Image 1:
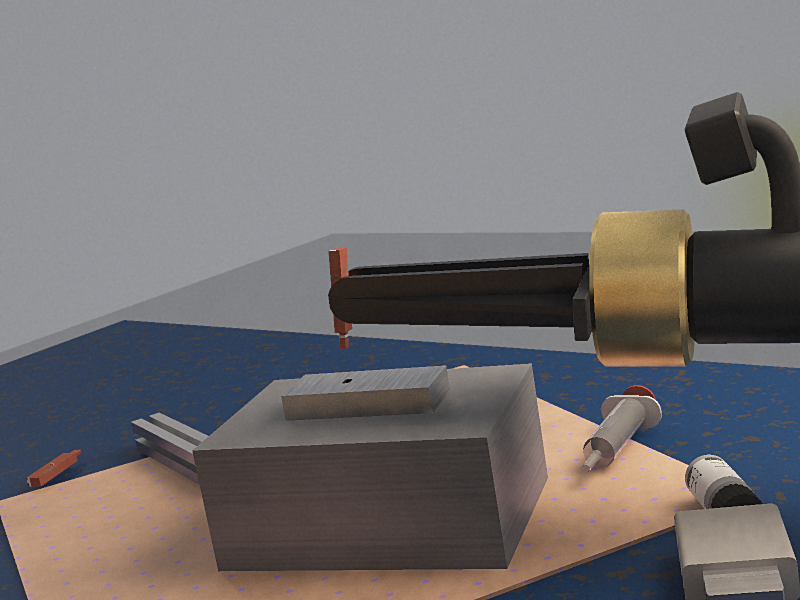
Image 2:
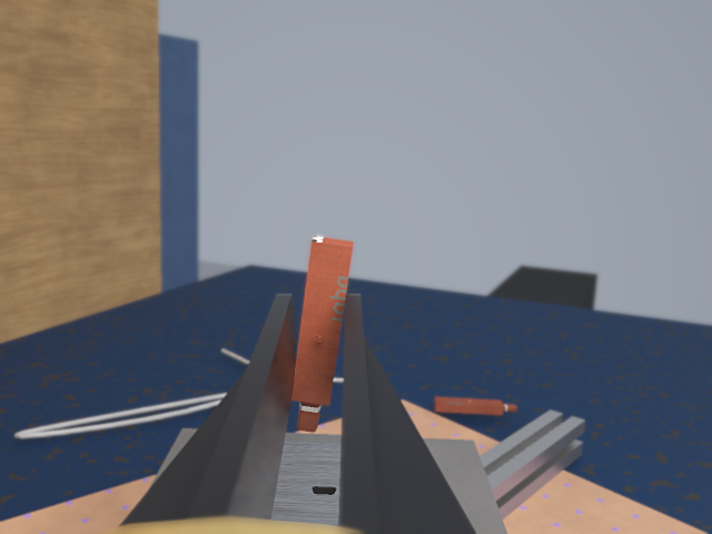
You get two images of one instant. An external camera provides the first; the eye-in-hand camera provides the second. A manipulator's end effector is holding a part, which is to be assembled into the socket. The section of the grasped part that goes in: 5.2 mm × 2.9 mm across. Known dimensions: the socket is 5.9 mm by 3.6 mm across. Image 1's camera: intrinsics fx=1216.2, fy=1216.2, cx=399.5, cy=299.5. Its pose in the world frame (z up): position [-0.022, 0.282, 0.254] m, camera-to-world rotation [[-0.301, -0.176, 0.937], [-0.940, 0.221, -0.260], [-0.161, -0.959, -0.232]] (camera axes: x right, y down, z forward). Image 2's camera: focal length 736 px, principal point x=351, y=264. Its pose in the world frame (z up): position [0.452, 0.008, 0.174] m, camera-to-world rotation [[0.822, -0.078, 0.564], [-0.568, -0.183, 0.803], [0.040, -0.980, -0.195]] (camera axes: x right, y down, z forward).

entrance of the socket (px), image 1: x=347, y=381
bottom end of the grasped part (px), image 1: x=344, y=347
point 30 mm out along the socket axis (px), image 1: x=336, y=324
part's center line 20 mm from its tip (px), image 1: x=341, y=308
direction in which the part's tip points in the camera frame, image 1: [0.06, 0.98, 0.16]
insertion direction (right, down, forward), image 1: [0.16, 0.96, 0.23]
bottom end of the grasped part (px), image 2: x=307, y=428
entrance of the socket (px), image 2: x=324, y=490
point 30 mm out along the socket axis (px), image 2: x=328, y=382
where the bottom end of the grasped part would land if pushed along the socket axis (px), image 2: x=304, y=497
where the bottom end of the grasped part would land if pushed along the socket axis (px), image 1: x=351, y=383
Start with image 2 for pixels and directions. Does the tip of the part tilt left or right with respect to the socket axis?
left
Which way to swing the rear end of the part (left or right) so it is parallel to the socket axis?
left
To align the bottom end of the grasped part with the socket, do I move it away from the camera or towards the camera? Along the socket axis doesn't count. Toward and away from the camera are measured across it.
away
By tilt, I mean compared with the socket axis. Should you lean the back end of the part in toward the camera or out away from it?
away
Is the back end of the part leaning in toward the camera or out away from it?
toward
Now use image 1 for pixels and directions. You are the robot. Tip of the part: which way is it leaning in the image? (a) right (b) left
b
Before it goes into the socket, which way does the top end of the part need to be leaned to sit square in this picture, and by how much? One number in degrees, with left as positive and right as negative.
6°
